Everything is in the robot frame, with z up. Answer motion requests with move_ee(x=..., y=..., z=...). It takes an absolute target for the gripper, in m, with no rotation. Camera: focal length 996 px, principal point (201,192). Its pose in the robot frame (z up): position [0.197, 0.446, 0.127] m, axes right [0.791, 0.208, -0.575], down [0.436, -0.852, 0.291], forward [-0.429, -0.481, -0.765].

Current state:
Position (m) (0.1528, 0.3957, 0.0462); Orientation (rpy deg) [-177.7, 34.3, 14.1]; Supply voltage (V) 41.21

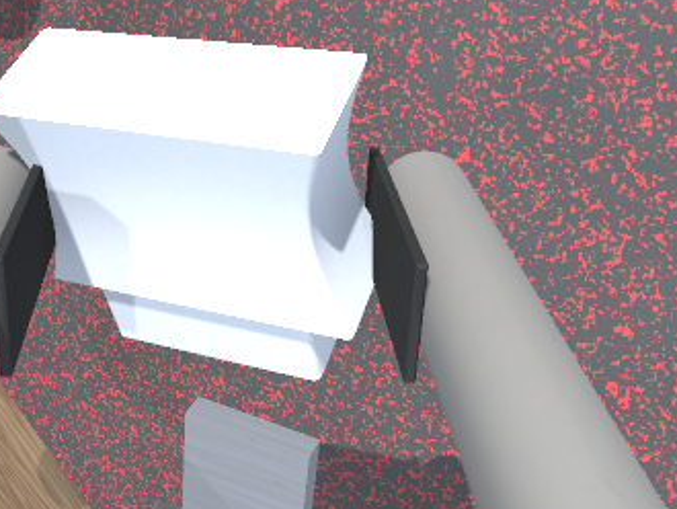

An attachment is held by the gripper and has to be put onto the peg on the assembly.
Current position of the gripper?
(0.1528, 0.3957, 0.0462)
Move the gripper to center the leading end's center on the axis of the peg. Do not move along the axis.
move_ee(x=0.1542, y=0.3962, z=0.0430)
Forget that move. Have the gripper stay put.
move_ee(x=0.1528, y=0.3957, z=0.0462)
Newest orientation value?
[-177.7, 34.3, 14.1]
